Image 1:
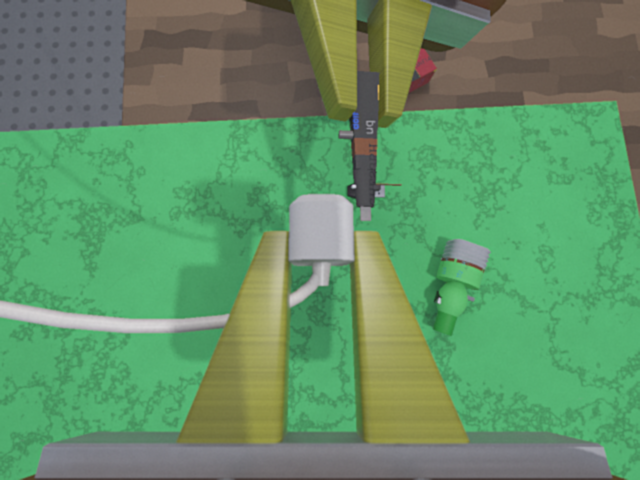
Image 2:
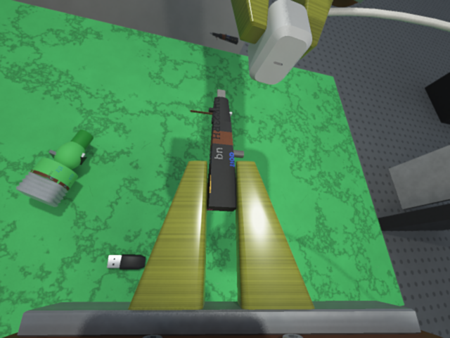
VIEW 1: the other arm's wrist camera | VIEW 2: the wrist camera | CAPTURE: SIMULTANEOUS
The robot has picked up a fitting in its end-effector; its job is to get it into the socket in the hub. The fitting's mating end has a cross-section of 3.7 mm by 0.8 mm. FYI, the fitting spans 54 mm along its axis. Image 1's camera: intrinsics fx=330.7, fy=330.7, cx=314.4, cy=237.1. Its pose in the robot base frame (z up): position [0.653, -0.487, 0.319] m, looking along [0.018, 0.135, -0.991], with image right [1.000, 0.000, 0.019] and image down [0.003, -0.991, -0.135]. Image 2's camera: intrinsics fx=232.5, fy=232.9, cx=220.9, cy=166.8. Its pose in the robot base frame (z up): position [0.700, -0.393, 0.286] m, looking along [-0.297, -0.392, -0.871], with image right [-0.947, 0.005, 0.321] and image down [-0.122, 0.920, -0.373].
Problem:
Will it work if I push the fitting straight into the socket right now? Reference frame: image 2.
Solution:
No. Turn the fitting 7° clockwise, as seen from its back end. Shift the fitting 24 mm right and 12 mm toward the camera. Then slide it straight in.
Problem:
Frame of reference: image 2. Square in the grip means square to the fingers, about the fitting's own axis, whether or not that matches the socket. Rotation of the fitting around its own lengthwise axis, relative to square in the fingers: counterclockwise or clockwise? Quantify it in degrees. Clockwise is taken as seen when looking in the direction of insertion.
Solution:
Unclear from this view: somewhere between 28° clockwise and 3° counterclockwise. A closer look or another angle would help.
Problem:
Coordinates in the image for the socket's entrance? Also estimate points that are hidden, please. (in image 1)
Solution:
(321, 206)
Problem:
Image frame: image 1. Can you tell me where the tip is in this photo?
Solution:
(365, 220)
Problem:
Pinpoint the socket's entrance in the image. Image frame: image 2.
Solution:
(278, 63)
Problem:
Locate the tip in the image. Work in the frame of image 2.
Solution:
(221, 90)
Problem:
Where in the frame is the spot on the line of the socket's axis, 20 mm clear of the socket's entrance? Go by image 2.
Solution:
(283, 105)
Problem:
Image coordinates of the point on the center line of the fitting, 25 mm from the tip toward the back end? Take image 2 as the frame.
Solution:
(221, 139)
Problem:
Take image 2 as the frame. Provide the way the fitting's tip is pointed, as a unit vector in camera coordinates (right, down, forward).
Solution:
[0.00, -0.92, 0.38]
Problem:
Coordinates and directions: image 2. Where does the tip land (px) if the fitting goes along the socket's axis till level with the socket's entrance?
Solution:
(221, 90)
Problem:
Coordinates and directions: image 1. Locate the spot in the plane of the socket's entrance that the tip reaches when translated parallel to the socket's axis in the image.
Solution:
(365, 221)
